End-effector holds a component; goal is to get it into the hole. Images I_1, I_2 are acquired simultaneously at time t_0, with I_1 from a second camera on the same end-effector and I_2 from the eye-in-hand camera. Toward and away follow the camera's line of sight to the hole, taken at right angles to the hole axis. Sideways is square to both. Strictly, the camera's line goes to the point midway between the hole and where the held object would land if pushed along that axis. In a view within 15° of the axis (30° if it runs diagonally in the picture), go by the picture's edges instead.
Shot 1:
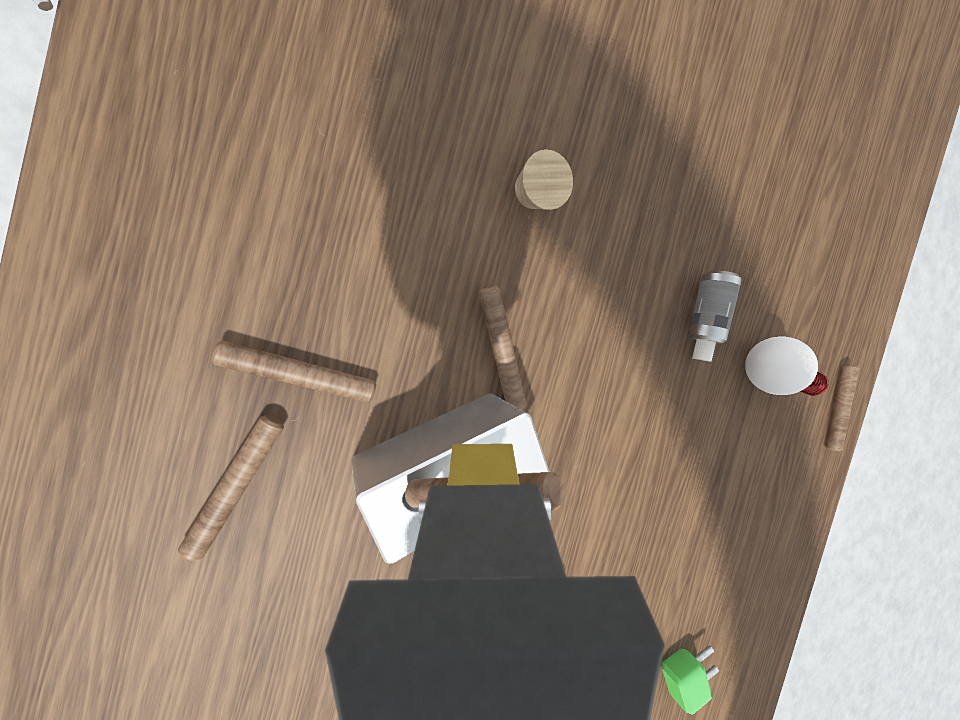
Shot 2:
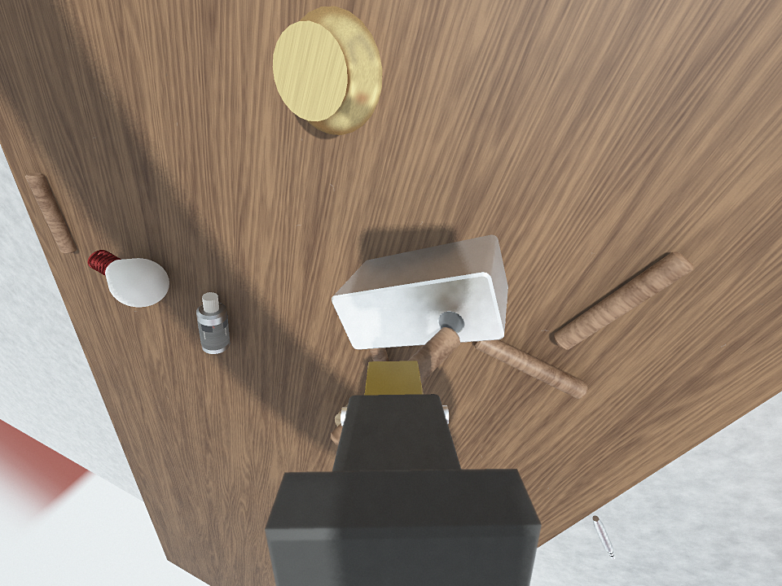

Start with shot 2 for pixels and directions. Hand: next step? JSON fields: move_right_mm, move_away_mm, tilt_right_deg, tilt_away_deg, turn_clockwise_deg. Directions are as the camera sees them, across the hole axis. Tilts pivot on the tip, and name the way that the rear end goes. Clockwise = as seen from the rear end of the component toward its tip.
{"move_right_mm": -2.3, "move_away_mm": -3.5, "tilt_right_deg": 26, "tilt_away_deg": -24, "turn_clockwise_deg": 0}
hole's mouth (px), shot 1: x=417, y=497
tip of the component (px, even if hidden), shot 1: x=413, y=493
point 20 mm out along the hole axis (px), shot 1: x=427, y=522
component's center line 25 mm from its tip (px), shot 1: x=457, y=492
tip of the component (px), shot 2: x=452, y=334
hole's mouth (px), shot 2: x=450, y=322
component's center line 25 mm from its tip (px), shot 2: x=414, y=372
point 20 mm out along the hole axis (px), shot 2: x=442, y=350
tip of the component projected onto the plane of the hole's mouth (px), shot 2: x=454, y=330
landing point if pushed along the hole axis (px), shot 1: x=412, y=489
